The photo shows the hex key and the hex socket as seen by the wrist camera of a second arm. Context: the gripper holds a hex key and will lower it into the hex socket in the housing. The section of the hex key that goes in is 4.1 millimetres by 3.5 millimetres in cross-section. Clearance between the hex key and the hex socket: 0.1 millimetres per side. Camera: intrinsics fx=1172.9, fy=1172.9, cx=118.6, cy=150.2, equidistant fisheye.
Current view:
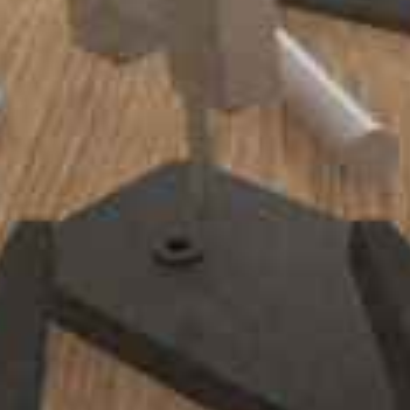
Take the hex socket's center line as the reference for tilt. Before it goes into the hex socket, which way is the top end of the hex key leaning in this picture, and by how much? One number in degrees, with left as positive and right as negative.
6°

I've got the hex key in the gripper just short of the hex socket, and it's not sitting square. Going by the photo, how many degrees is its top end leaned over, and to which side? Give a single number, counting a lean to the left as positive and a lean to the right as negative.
6°

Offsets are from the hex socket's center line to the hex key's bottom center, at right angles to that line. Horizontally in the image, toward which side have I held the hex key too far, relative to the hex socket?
The right.

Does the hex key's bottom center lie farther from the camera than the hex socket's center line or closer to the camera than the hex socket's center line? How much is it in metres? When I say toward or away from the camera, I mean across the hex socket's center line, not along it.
closer, 0.0028 m

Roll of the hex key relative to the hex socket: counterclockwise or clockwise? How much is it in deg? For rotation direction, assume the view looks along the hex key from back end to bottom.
Hard to tell from this view: somewhere between 42 deg clockwise and 21 deg counterclockwise. A closer look or another angle would help.

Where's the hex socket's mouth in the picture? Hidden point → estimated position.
(177, 244)

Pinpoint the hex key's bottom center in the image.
(208, 216)

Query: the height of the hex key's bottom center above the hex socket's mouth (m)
0.0073 m

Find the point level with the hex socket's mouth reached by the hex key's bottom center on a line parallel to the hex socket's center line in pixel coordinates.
(208, 253)

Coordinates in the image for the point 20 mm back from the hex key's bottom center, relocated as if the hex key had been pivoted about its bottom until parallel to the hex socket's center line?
(209, 109)
